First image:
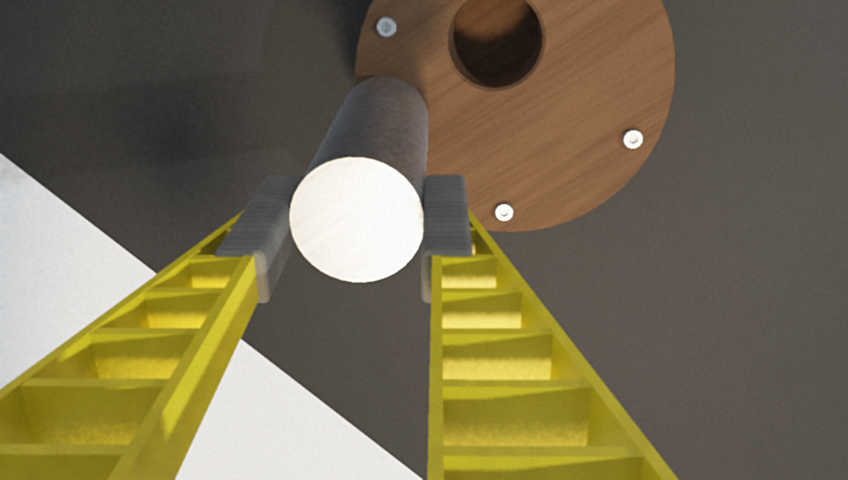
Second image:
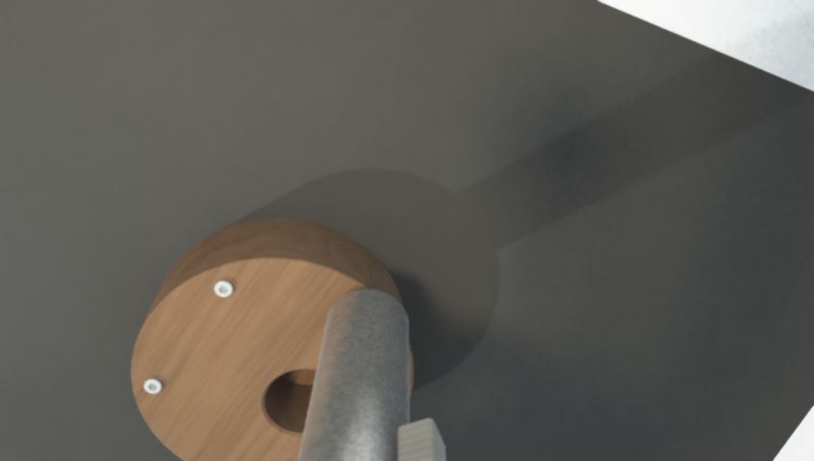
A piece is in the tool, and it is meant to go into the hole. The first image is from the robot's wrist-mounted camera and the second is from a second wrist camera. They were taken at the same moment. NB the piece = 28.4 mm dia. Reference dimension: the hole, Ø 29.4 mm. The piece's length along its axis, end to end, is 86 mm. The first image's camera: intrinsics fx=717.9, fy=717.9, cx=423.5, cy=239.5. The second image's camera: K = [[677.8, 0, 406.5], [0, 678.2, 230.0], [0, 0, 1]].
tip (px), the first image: (384, 120)
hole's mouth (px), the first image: (494, 40)
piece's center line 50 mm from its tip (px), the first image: (371, 169)
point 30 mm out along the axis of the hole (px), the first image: (493, 50)
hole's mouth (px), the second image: (304, 403)
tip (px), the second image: (367, 325)
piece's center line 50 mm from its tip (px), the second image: (358, 420)
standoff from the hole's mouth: 4 mm
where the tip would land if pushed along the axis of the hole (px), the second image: (367, 319)
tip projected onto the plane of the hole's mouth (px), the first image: (386, 118)
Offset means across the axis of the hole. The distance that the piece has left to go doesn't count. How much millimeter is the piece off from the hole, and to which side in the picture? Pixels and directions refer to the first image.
34 mm to the left
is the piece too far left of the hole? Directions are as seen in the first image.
yes
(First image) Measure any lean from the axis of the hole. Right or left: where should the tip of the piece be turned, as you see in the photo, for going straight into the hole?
right
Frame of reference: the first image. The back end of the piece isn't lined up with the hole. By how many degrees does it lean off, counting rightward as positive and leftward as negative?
+5°
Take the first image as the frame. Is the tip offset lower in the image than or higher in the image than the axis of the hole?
lower
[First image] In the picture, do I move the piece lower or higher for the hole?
Move it higher in the picture.
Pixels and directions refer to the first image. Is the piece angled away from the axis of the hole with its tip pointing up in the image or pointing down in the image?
up
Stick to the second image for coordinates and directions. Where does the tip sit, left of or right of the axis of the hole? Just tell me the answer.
right
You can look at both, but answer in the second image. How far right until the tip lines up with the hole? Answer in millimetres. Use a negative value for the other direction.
-23
